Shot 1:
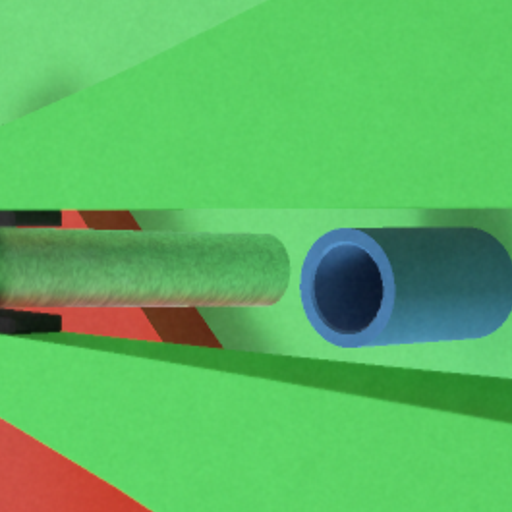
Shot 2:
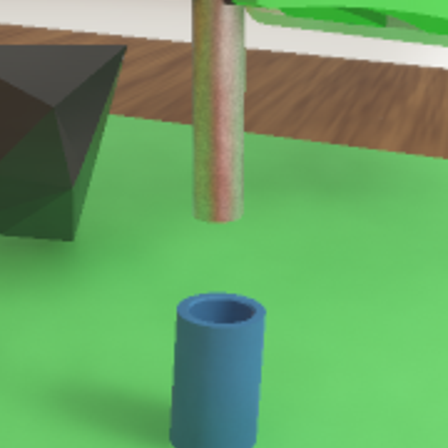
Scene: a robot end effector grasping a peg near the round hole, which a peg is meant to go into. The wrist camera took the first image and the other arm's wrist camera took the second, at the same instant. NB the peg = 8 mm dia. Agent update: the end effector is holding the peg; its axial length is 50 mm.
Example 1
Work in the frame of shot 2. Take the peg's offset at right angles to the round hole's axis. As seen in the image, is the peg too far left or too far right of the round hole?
Too far left

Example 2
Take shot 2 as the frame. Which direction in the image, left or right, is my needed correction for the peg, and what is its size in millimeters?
Right, 1.5 mm

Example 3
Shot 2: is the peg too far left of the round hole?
yes

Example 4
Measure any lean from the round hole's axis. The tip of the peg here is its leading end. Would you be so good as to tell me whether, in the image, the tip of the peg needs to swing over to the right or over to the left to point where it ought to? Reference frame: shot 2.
It needs to swing 3° over to the left.

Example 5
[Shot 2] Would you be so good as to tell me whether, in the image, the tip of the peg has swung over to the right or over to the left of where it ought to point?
It has swung 3° over to the right.

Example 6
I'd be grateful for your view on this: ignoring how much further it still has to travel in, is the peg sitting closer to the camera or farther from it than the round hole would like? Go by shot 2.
farther

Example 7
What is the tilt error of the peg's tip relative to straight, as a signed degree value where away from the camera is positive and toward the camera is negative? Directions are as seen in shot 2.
+4°

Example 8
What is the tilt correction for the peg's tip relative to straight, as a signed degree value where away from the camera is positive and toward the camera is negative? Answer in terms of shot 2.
-4°
